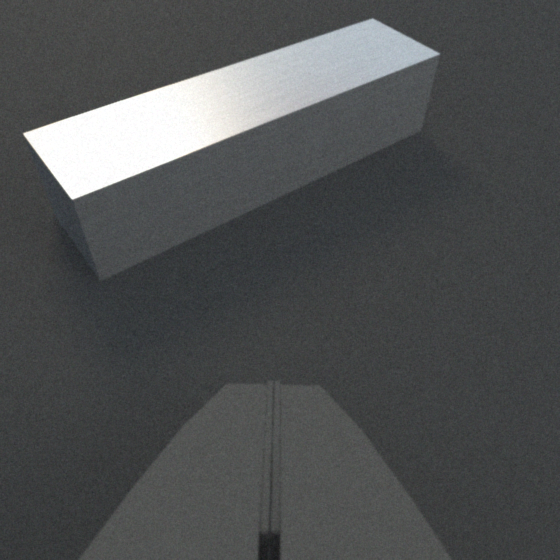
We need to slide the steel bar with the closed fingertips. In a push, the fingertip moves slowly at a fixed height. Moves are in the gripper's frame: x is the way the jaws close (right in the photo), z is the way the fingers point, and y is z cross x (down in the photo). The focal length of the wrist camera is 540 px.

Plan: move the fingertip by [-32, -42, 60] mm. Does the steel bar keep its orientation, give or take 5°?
No.
